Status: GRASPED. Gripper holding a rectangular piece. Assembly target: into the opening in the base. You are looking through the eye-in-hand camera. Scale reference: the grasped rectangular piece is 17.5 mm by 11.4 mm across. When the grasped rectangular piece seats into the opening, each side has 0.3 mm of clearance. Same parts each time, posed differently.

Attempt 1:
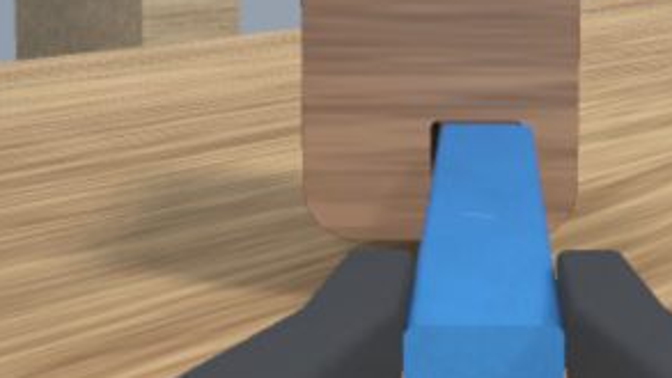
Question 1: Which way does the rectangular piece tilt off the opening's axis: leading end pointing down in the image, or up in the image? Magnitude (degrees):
0°
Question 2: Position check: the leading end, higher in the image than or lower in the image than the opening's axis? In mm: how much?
0.0 mm
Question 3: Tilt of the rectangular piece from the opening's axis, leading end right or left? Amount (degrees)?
0°
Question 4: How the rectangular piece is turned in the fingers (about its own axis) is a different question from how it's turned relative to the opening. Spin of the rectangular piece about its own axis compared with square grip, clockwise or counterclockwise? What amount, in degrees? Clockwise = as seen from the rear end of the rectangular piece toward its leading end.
0°
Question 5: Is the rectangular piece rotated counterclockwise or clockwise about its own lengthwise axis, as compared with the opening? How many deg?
0°
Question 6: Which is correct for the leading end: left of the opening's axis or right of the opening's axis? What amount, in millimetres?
Right, 1.8 mm

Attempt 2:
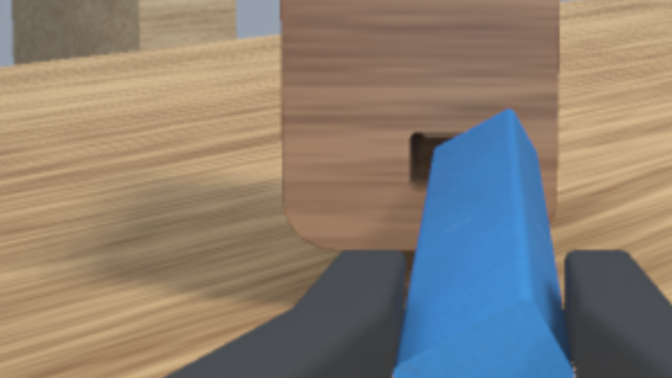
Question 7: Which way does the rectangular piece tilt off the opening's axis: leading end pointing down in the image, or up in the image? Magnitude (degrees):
0°
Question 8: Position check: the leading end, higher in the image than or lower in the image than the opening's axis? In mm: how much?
Higher, 2.1 mm
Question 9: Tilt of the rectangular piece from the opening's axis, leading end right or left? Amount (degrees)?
0°
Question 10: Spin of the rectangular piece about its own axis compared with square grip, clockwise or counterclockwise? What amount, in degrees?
Counterclockwise, 29°
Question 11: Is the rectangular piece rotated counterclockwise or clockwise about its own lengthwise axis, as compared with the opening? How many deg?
Counterclockwise, 29°
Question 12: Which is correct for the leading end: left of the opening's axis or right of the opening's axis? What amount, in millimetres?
Right, 5.6 mm

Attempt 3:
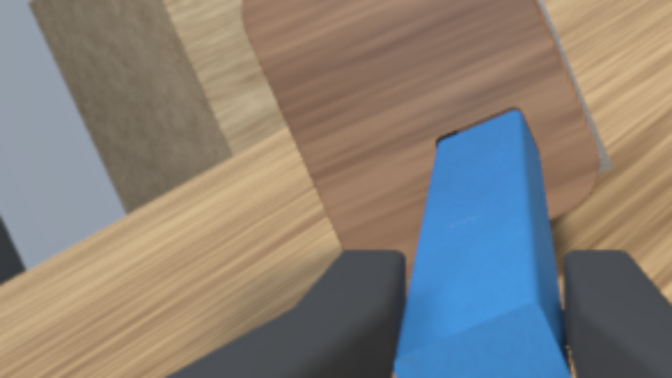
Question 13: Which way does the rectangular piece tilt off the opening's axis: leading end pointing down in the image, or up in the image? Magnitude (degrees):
0°
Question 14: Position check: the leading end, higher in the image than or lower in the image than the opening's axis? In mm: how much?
Higher, 0.1 mm
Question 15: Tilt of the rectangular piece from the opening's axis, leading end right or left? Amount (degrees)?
0°
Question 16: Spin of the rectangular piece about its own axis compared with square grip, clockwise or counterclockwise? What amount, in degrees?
Counterclockwise, 23°
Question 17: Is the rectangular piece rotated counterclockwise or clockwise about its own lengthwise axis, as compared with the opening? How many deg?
0°
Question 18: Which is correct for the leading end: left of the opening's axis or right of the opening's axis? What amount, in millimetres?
Right, 0.2 mm

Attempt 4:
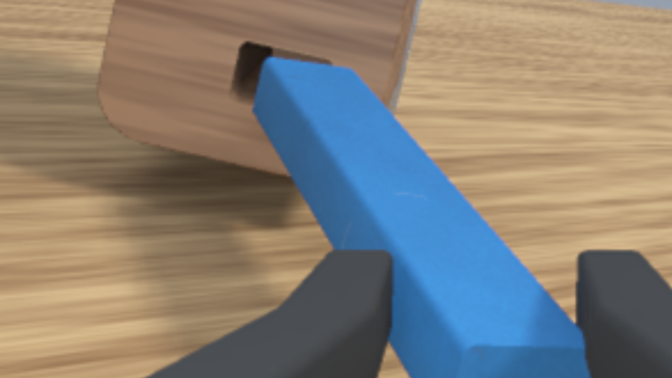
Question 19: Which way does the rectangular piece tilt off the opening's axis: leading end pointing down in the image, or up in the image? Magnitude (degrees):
Up, 9°
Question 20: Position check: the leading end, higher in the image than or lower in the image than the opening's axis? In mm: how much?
Lower, 0.9 mm
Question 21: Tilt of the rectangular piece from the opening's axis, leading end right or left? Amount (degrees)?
Left, 22°
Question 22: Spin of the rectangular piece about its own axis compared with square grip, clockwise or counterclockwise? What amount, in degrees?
Clockwise, 15°
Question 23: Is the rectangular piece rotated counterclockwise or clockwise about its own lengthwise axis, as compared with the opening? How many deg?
Clockwise, 1°
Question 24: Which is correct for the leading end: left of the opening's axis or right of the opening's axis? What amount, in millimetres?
Right, 5.3 mm

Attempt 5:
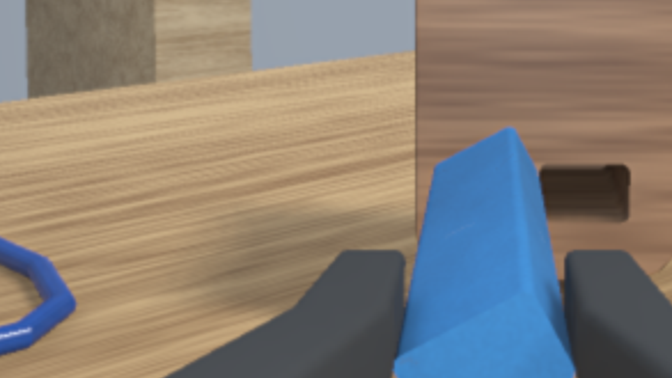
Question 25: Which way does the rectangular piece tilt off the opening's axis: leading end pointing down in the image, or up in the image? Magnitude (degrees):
Down, 1°
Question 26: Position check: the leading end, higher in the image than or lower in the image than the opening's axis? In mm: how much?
Higher, 6.7 mm
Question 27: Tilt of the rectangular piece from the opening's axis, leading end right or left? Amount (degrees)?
0°
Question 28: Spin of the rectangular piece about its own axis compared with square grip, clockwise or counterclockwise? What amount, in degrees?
Counterclockwise, 28°
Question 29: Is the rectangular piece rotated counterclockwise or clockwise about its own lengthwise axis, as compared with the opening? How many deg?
Counterclockwise, 28°
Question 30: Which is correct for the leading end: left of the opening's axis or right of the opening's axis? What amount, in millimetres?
Left, 19.6 mm

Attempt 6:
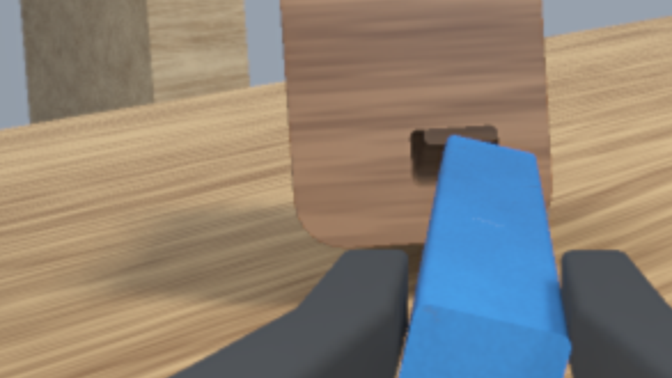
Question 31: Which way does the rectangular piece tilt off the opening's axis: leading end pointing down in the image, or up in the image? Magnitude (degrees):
0°
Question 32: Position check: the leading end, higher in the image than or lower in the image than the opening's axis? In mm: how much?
Higher, 0.2 mm
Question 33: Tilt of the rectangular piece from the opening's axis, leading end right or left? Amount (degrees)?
0°
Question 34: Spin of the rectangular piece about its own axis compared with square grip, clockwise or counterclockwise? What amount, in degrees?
Clockwise, 13°
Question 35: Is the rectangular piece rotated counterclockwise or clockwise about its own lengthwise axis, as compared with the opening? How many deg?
Clockwise, 17°
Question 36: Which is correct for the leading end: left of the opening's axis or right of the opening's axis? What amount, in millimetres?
Right, 6.5 mm

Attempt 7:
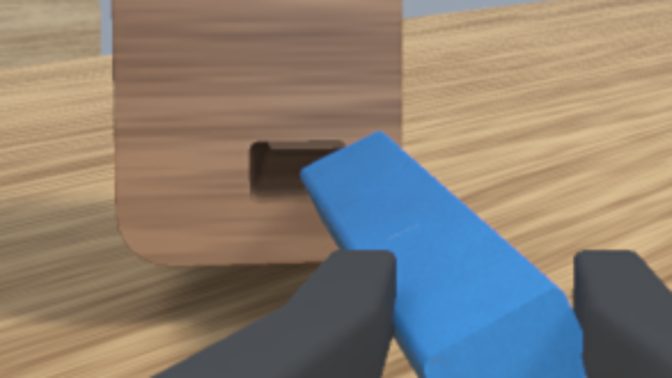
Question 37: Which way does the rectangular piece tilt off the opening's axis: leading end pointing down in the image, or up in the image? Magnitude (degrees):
Down, 2°
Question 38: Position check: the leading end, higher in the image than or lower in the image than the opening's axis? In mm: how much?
Lower, 0.5 mm
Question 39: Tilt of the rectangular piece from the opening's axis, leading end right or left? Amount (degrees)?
Left, 11°
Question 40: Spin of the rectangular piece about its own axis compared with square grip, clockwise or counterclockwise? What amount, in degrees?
Counterclockwise, 25°
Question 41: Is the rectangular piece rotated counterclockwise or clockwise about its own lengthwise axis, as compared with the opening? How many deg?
Counterclockwise, 24°
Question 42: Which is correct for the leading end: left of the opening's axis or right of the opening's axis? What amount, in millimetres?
Right, 10.3 mm

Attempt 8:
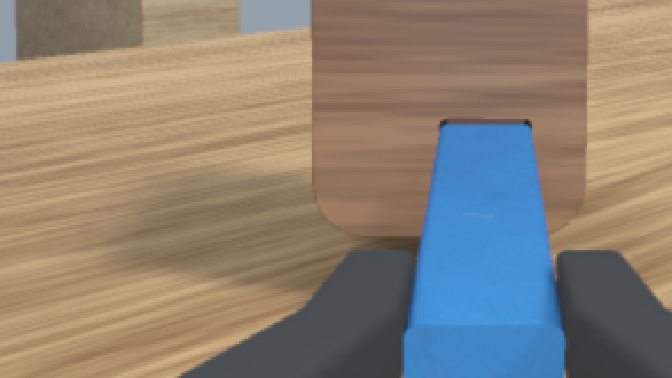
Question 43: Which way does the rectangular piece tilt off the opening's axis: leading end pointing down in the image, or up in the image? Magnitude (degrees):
0°
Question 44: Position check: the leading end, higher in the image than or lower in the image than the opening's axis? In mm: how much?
0.0 mm
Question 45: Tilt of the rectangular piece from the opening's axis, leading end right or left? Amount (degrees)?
0°
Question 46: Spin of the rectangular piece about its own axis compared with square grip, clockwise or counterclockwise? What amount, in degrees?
0°
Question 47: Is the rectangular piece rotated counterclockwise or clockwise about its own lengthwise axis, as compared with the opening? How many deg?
0°
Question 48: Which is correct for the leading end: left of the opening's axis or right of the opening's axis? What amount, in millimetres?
0.0 mm
